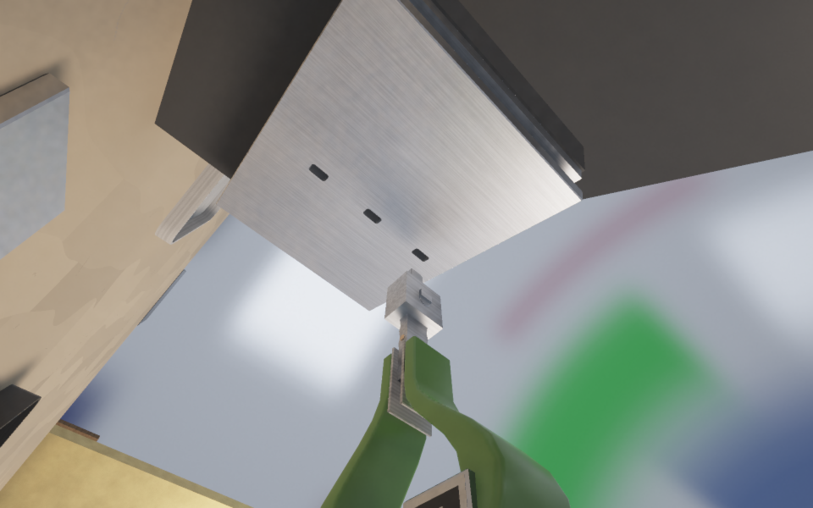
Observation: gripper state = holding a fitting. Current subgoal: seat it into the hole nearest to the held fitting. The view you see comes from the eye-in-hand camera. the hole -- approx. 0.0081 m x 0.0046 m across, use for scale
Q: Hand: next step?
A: Tilt the fitting's back end 10.0 degrees left and 18.1 degrees farther from the camera, pivoting on its tip. Then slide it straight in.
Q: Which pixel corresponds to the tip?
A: (414, 273)
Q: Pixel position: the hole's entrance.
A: (420, 255)
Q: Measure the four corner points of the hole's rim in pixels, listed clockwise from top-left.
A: (410, 251), (417, 247), (430, 258), (423, 262)
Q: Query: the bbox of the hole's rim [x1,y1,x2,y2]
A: [410, 247, 430, 262]
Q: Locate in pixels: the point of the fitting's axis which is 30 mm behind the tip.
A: (413, 320)
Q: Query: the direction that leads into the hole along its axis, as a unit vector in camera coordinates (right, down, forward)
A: [0.26, -0.71, 0.65]
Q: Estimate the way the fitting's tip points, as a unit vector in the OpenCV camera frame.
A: [0.02, -0.53, 0.85]
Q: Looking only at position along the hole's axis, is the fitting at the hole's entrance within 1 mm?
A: no
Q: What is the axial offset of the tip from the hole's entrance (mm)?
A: 10.9 mm
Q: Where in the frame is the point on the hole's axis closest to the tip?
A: (414, 273)
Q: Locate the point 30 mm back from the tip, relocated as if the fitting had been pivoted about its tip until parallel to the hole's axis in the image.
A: (394, 331)
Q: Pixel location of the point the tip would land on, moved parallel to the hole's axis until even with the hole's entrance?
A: (420, 255)
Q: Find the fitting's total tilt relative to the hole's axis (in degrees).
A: 20.6 degrees
